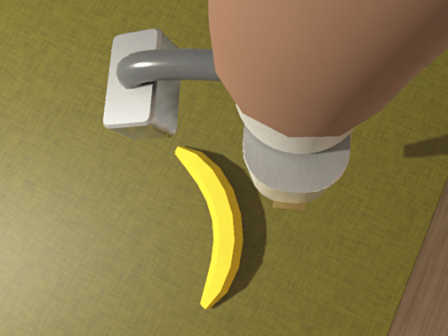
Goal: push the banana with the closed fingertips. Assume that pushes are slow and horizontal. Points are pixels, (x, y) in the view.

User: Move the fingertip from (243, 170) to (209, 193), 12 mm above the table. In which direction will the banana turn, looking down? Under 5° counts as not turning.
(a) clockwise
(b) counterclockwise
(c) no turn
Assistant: b
